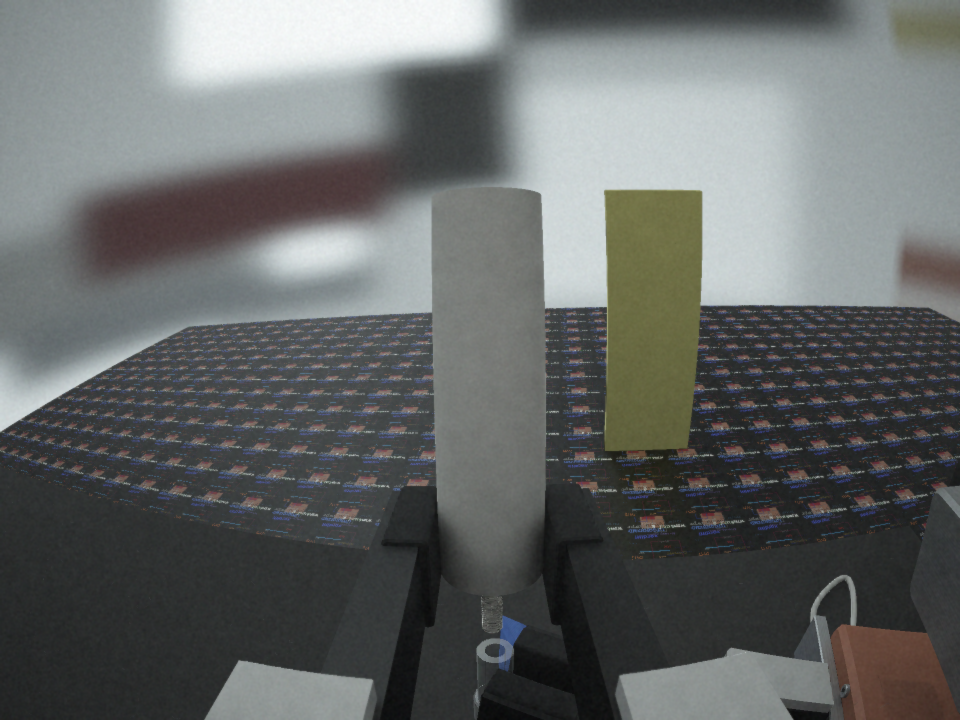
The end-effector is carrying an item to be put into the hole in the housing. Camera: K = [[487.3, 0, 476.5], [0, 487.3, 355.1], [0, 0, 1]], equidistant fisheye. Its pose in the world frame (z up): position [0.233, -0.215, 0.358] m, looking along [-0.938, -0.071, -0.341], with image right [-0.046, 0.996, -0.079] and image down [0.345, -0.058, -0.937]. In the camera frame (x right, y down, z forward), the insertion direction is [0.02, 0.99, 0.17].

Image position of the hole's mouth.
(495, 650)
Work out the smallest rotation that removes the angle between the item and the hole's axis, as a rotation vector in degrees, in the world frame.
[0, 0, 0]
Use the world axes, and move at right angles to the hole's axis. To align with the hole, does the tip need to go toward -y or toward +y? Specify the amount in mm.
+y, 0.7 mm
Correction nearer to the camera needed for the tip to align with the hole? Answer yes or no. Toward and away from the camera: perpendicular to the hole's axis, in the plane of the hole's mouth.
No
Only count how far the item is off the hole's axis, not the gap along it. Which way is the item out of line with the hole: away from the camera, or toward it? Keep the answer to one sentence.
It is out of line toward the camera.
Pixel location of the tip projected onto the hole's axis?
(495, 614)
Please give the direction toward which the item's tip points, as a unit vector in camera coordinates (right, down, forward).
[0.02, 0.98, 0.17]
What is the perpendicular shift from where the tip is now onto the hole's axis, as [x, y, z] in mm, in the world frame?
[-6.2, 0.7, -1.2]
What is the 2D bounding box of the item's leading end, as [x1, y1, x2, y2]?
[482, 621, 502, 633]
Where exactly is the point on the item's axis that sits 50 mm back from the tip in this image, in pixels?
(490, 475)
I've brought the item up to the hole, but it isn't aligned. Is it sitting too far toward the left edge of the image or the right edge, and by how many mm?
The left edge, 0.9 mm
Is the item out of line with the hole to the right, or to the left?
left
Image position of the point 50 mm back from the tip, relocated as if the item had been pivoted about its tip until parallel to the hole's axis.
(491, 475)
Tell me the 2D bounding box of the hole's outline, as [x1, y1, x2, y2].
[484, 643, 505, 657]
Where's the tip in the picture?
(492, 627)
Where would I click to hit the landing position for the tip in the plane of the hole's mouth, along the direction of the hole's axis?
(492, 663)
